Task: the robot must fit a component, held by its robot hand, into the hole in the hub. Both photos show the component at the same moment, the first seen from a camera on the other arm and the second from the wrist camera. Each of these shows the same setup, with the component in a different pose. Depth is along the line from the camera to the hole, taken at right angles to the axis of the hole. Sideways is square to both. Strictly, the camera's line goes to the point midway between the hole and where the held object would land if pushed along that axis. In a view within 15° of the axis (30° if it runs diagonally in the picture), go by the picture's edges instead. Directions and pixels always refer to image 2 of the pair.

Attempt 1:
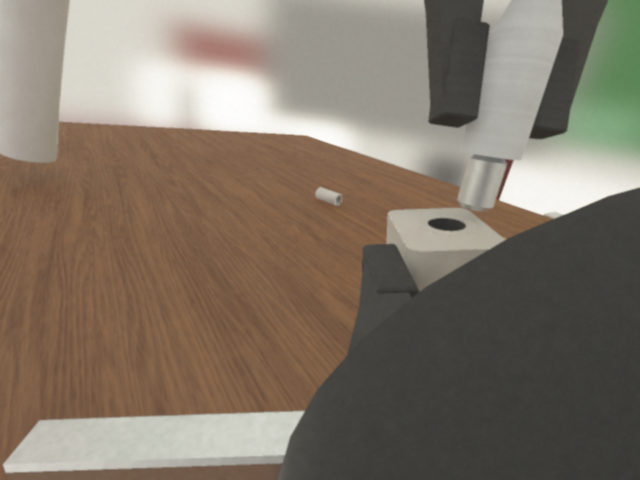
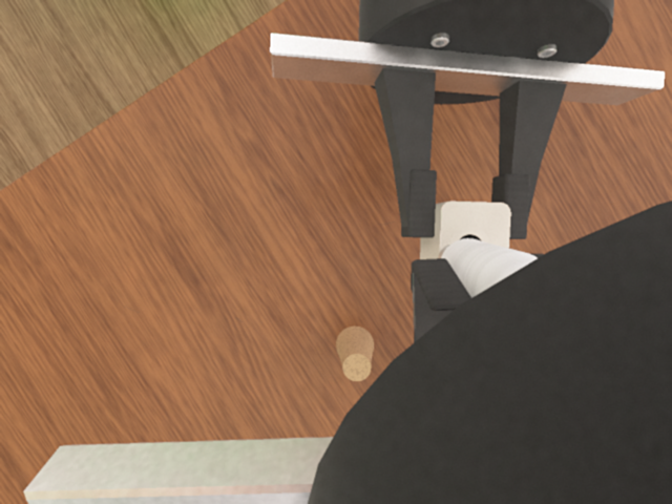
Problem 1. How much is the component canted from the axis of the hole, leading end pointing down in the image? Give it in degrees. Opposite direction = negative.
-5

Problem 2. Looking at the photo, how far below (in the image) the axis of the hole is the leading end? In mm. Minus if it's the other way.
3.4
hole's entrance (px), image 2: (469, 249)
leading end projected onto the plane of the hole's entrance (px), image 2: (446, 257)
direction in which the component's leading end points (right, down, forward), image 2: [0.03, -0.13, 0.99]
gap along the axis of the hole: 3.4 mm

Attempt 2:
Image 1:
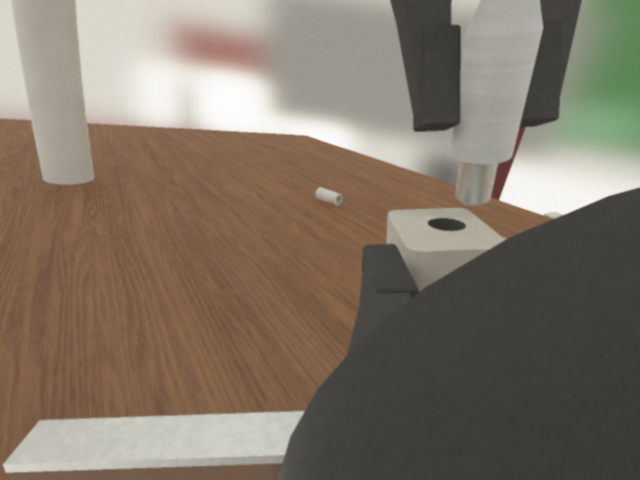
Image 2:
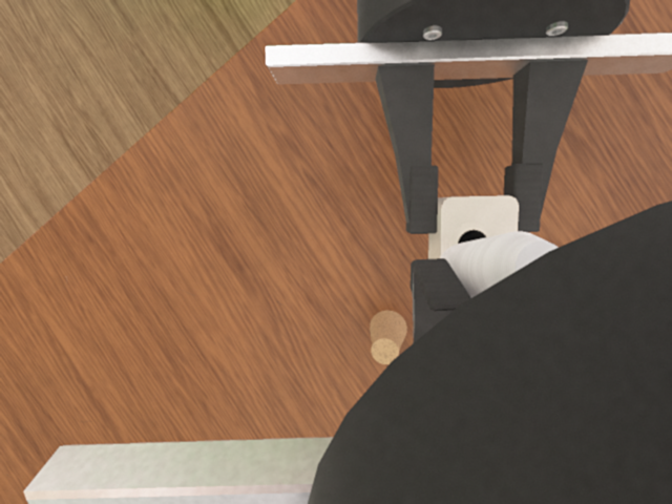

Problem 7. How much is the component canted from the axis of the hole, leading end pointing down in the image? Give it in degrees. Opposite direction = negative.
12

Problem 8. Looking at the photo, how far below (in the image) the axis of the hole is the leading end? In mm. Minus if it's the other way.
10.7
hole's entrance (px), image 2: (472, 244)
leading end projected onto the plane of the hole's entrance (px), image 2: (442, 268)
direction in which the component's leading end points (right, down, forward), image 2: [-0.03, 0.06, 1.00]
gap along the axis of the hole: 3.9 mm

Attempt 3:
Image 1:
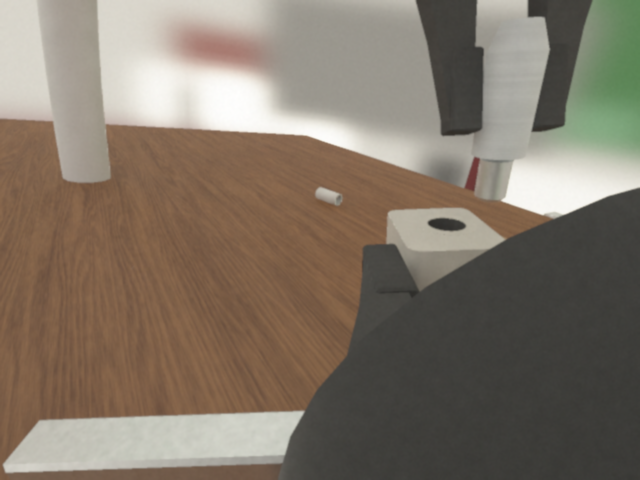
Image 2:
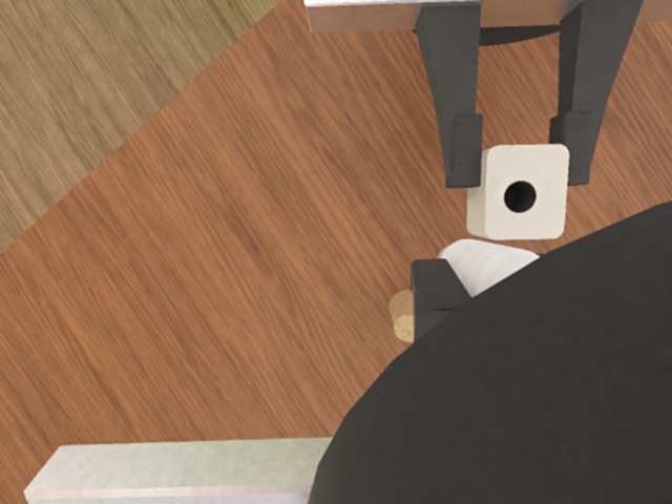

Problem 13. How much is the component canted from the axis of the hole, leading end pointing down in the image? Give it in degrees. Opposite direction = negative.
1

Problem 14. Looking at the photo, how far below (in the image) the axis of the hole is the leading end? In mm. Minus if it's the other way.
22.1
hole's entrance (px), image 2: (519, 196)
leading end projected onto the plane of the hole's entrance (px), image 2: (451, 259)
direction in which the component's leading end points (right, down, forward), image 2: [0.03, -0.11, 0.99]
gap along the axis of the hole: 0.2 mm

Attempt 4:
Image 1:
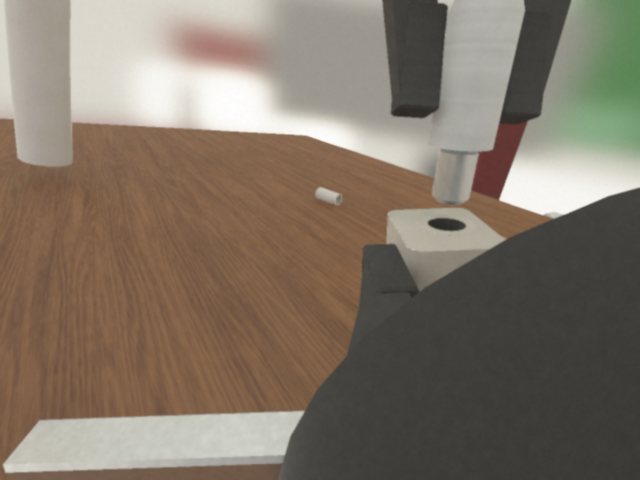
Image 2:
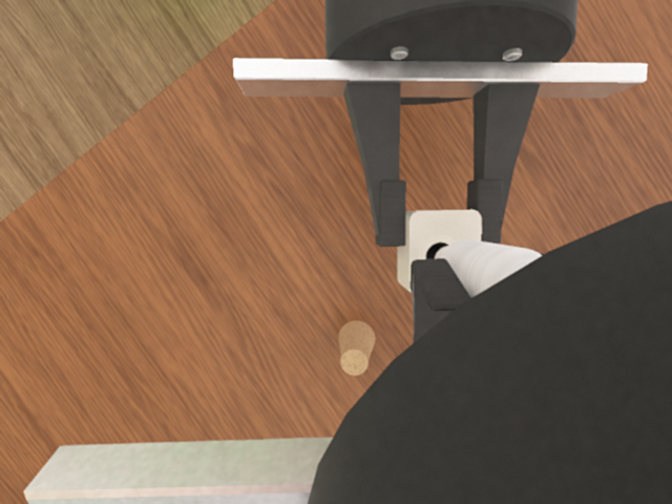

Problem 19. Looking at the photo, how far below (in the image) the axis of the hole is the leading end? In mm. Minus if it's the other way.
0.2
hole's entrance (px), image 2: (440, 257)
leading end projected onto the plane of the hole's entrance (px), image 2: (440, 257)
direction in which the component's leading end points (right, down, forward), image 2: [-0.02, -0.10, 1.00]
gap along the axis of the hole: 6.4 mm
